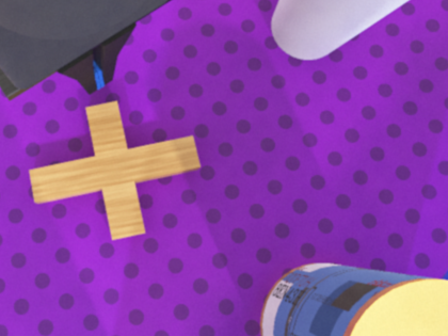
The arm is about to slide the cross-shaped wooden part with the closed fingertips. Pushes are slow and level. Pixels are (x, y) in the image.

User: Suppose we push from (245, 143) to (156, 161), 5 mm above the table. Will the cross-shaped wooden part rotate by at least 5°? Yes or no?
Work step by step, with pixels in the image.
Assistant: In the image, it goes mostly left.
The center of mass is at (115, 169).
The push's line passes through the center of mass.
Pushing left, through the center of mass, slides it with almost no turn.
Answer: No
